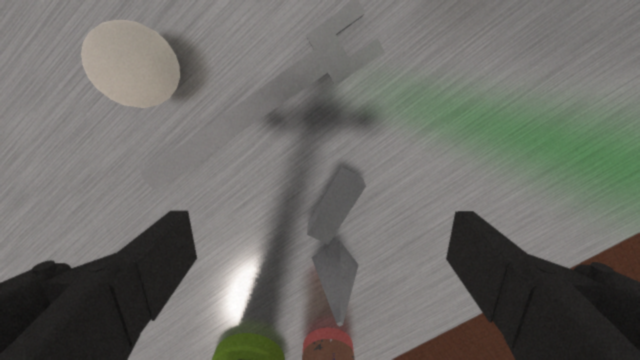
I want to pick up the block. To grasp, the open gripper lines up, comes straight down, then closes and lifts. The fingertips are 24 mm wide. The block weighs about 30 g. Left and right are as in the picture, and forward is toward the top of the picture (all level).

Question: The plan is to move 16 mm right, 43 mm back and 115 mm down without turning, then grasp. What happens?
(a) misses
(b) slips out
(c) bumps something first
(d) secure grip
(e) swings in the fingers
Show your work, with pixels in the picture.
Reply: Open fingertips: (276, 206) and (401, 206)
Their height above the table: 28 mm
Way in: clear.
Between the pads: nothing. They close 7 mm short of it.
Answer: a
